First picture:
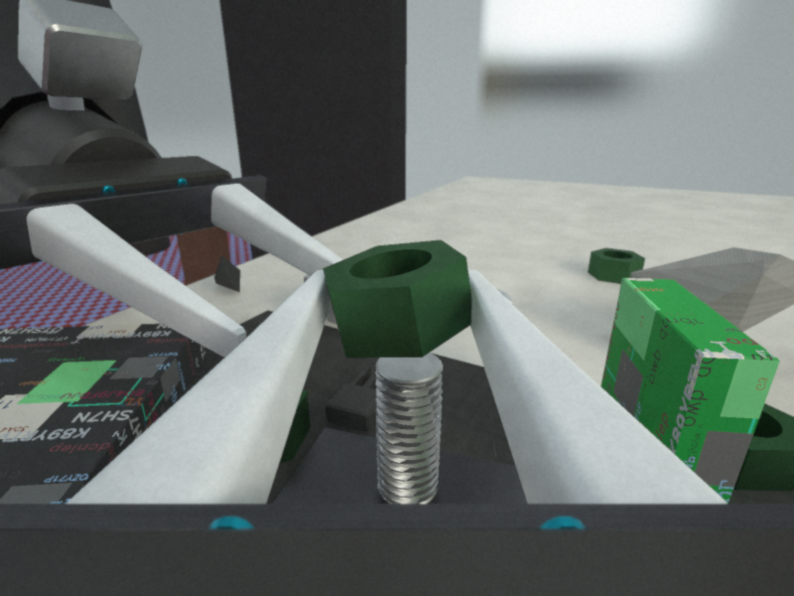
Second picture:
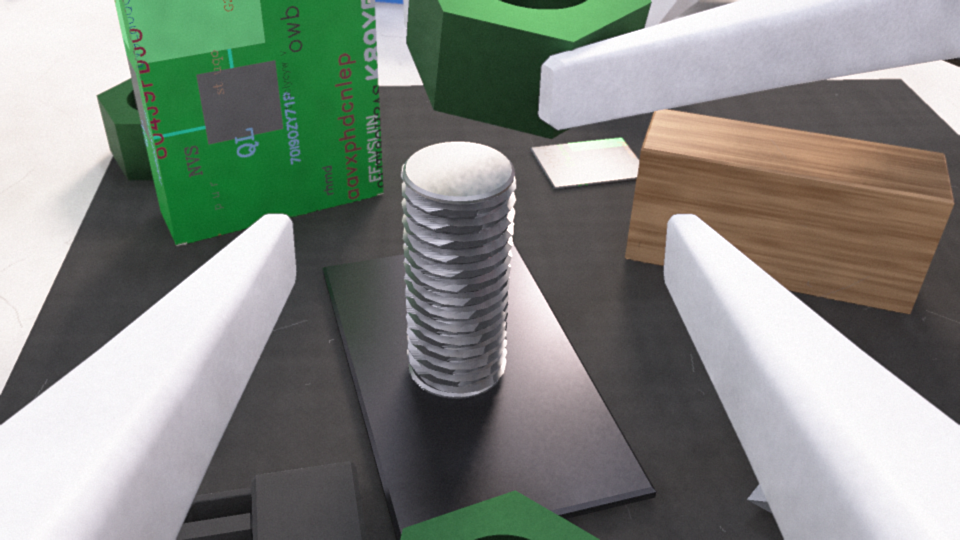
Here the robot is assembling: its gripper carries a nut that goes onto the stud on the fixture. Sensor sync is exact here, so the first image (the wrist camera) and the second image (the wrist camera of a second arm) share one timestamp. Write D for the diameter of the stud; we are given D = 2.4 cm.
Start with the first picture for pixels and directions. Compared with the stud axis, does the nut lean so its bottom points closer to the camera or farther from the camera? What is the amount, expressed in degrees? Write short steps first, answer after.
Bottom at (402,325)
20 mm back along its center line: (390,264)
If it were straight, that would be at (403,263)
The difference has a component of 0.0 px farther from the camera
At about 1.08 px/mm, that's 0.0 / 1.08 = 0.0 mm
Its top leans asin(0.0 / 20) = 0° that way
So: 0 deg

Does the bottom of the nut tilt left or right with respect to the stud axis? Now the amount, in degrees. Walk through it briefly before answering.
Bottom at (402,325)
20 mm back along its center line: (390,264)
If it were straight, that would be at (403,263)
The difference has a component of 12.3 px left
At about 3.45 px/mm, that's 12.3 / 3.45 = 3.6 mm
Its top leans asin(3.6 / 20) = 10° that way, so its bottom points right
So: right, 10 deg

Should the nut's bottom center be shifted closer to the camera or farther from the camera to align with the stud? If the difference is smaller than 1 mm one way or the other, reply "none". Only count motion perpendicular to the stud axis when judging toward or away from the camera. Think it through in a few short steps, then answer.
The first picture: bottom at (402,325), stud at (409,363)
The second picture: bottom at (514,70), stud at (458,167)
Let g be the gap along the axis, d the offset away from the first picture's camera, and s the offset to the right in the first picture
s ≈ -2.2 mm
In the first picture it looks 11.5 mm out along the axis: 0.86 g + 0.51 d = 11.5
In the second picture it looks 10.6 mm across the axis (right is positive): -0.85 d - 0.53 s = 10.6
Solving: g = 20.0 mm, d = -11.1 mm
So: farther
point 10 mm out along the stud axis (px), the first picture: (409,337)
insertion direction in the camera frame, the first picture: [0.00, 0.92, 0.38]
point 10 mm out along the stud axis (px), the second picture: (459,124)
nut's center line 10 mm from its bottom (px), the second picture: (522,25)
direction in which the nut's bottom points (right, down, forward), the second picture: [-0.12, 0.69, 0.71]
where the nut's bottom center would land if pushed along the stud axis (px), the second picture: (509,158)
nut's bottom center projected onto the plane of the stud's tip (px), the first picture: (402,381)
